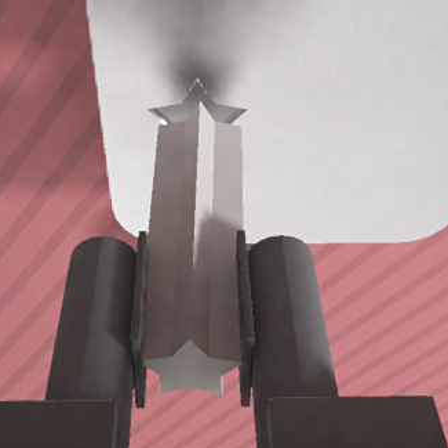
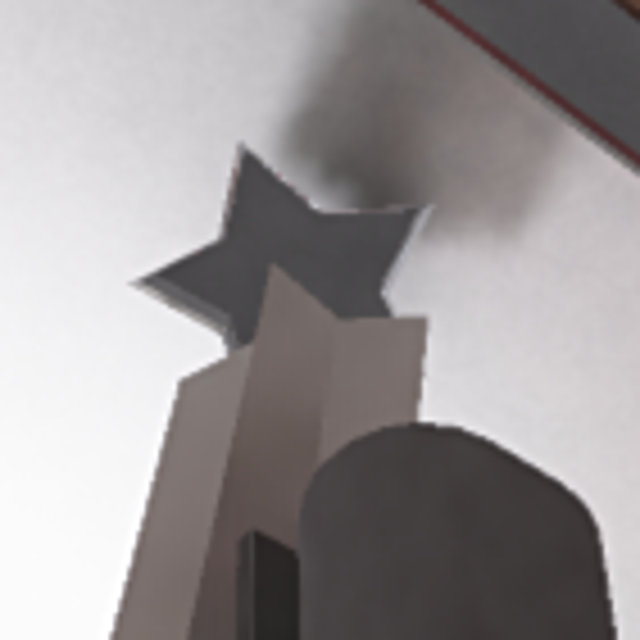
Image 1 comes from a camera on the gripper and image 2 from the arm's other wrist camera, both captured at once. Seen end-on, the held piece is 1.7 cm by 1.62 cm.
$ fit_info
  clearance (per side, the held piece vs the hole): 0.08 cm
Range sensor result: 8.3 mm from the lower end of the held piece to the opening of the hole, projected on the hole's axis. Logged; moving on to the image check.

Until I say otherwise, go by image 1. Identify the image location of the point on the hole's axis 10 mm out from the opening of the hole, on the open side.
(197, 153)
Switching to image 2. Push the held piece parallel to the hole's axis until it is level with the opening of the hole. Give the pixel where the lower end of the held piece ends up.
(327, 321)
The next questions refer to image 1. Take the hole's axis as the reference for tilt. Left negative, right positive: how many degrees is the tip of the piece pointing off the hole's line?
2°
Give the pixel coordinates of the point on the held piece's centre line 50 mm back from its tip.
(191, 337)
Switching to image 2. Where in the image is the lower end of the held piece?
(316, 384)
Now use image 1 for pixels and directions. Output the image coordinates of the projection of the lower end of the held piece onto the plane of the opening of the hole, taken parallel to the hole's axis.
(199, 110)
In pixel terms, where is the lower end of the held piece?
(200, 136)
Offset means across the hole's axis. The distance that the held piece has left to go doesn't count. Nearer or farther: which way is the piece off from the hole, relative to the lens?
Nearer
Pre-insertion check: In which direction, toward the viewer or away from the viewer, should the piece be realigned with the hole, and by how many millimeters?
Away from the viewer, 3.1 mm
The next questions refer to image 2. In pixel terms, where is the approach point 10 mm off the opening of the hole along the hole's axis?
(279, 365)
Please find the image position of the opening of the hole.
(294, 291)
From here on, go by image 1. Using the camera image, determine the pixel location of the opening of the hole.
(197, 122)
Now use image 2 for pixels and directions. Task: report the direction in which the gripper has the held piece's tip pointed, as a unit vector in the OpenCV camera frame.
[0.07, -0.57, 0.82]
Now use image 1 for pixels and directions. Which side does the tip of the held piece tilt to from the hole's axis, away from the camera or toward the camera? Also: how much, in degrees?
toward, 1°
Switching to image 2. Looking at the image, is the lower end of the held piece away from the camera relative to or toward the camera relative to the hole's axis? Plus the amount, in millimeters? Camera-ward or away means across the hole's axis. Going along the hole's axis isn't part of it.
away, 1.8 mm
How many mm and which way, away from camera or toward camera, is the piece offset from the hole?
1.8 mm away from the camera.
